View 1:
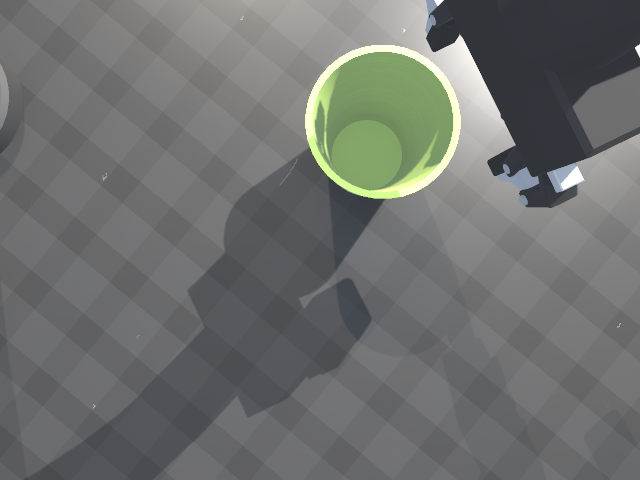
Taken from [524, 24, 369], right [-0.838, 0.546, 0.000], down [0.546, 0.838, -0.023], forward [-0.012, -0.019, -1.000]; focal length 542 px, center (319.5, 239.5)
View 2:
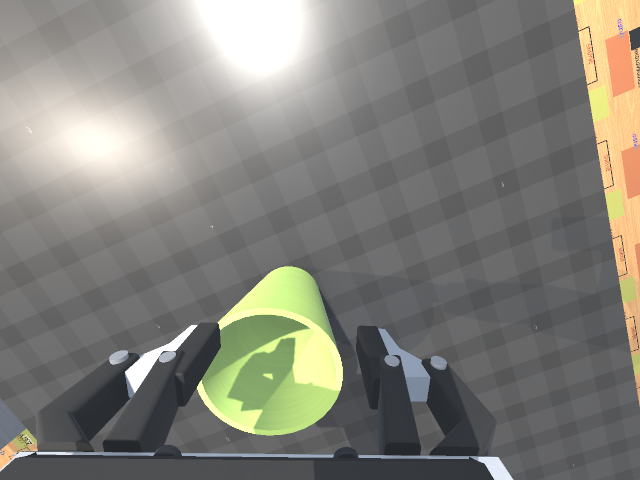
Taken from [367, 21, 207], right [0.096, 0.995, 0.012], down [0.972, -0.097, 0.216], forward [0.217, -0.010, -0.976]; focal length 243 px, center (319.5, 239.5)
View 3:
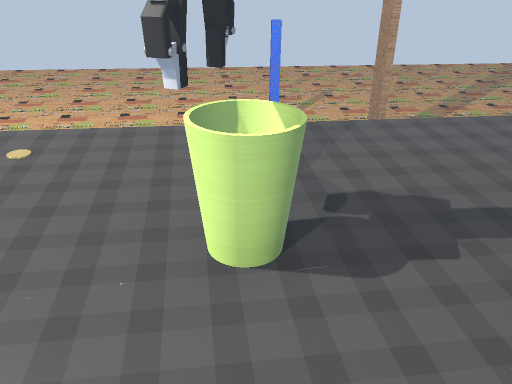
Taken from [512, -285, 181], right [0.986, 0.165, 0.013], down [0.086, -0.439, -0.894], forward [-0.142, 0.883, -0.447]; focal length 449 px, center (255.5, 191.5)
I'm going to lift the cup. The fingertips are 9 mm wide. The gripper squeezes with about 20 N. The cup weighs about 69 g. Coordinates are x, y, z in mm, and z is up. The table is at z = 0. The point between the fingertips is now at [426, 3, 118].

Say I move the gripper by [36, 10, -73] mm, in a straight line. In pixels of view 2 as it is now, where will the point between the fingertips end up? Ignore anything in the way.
[319, 318]

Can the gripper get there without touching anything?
No.
